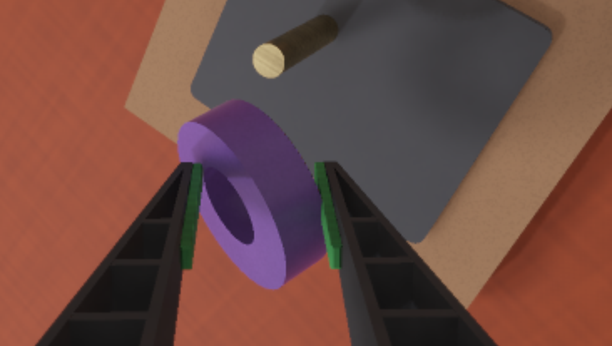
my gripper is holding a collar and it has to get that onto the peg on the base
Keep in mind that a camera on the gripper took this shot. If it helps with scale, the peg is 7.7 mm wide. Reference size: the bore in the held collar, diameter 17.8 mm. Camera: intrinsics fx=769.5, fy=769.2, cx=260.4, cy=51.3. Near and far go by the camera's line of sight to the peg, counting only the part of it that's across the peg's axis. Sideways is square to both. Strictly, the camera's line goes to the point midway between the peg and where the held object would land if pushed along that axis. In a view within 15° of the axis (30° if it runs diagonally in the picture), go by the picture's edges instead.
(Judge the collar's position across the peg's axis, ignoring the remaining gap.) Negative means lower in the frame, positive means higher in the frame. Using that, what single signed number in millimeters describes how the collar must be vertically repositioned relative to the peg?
+21.0 mm
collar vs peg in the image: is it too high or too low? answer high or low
low
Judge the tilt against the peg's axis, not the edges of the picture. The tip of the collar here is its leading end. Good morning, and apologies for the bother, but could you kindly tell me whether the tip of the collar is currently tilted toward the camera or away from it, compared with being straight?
Toward
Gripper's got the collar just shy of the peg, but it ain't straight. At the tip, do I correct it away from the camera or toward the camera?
Away
